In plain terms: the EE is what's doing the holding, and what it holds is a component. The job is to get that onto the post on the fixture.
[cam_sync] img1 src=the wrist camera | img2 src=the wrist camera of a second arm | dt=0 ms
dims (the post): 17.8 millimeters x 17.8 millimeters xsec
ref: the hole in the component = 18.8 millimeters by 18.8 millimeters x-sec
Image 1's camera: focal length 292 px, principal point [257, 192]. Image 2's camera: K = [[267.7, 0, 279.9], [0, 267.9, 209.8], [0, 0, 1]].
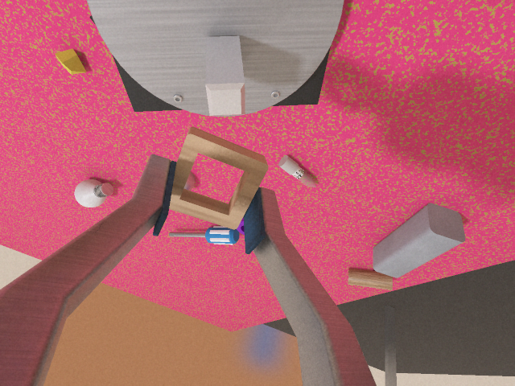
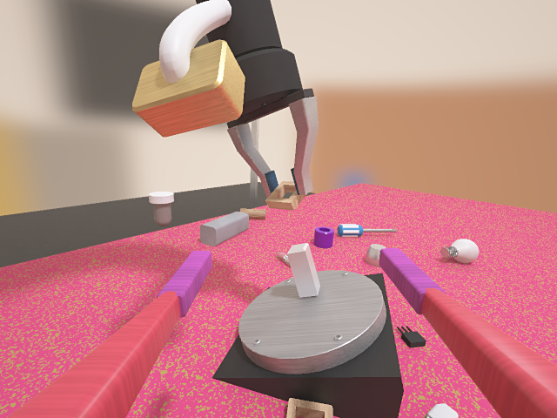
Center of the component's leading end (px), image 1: [214, 175]
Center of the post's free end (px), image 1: [226, 102]
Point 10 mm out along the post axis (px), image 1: [227, 116]
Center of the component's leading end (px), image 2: [289, 198]
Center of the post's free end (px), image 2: [297, 246]
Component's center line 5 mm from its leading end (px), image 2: [287, 194]
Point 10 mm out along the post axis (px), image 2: [294, 236]
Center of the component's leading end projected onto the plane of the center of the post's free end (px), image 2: [302, 246]
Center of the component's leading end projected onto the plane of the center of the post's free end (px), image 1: [214, 101]
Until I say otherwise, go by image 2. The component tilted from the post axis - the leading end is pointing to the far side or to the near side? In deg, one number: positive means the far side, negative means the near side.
+23
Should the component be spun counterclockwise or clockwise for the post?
Counterclockwise
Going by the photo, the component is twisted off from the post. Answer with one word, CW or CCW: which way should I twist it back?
CCW
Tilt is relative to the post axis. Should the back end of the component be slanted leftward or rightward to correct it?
It should be slanted rightward.
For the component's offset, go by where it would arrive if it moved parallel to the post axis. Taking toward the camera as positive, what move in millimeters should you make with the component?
-3 mm
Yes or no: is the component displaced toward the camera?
Yes
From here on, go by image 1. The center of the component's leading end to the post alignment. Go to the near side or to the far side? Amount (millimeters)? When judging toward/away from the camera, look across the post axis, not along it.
1 mm to the far side
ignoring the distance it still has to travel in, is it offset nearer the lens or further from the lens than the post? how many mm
nearer the lens, 1 mm
